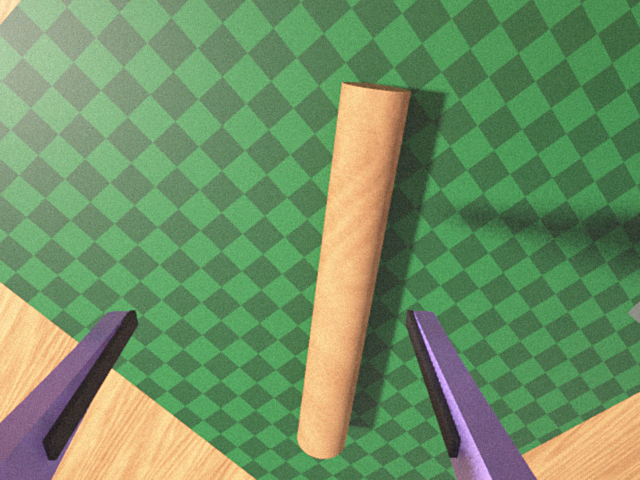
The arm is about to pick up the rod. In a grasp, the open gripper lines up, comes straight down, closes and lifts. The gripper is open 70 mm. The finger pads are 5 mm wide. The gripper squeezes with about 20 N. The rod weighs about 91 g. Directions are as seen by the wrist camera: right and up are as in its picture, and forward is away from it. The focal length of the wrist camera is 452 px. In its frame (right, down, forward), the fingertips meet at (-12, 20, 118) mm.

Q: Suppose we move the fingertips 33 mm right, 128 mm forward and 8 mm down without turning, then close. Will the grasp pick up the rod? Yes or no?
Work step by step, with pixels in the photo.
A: Open fingertips: (293, 292) and (421, 292)
Their height above the table: 11 mm
Way in: clear.
The fingers overlap it by 20 mm from their tips.
Width at the pads: 30 mm
Once gripped, the pads press on it about 5° from head-on.
Weight: about 91 g
Center of mass: (344, 293), 2 mm horizontally from the middle of where it's gripped
The pads can hold that.
Answer: Yes

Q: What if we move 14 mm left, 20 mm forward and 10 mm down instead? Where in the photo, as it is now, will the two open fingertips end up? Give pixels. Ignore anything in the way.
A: (118, 338) and (347, 338)
